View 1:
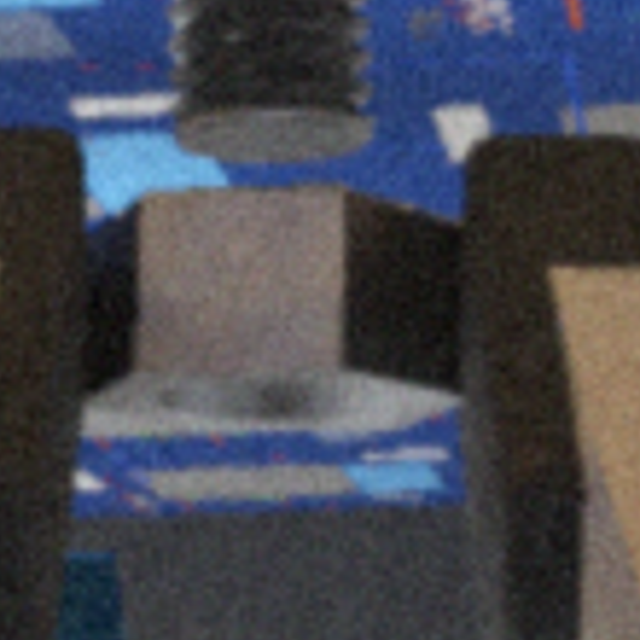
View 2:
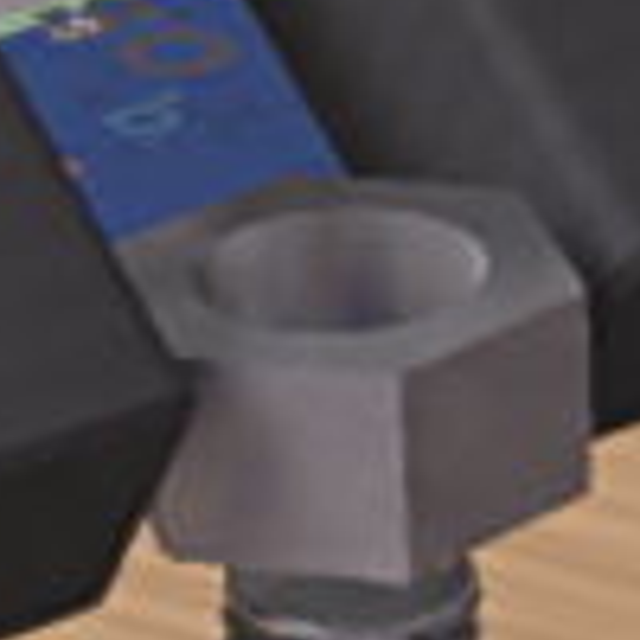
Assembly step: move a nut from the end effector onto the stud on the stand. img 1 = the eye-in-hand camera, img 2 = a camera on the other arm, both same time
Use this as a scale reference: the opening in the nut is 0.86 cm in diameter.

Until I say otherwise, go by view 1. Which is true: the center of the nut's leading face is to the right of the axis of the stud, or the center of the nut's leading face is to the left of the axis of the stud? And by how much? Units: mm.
0.0 mm
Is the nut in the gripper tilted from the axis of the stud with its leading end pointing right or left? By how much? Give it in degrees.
2.1 degrees right
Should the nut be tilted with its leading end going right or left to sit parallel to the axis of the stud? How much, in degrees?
2.1 degrees left
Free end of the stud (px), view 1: [271, 143]
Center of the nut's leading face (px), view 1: [273, 223]
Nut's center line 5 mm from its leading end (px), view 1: [272, 354]
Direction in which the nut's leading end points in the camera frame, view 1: [0.02, -0.94, 0.33]
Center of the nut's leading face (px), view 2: [350, 477]
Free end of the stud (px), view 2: [351, 569]
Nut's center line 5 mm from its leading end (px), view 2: [341, 325]
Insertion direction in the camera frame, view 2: [0.04, 0.89, 0.45]
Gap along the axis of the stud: 3.1 mm
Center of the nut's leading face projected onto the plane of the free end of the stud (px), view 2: [350, 569]
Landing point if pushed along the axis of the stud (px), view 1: [271, 143]
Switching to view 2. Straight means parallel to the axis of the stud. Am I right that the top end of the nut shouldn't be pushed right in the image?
No
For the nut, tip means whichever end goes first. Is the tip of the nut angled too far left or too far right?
Too far right
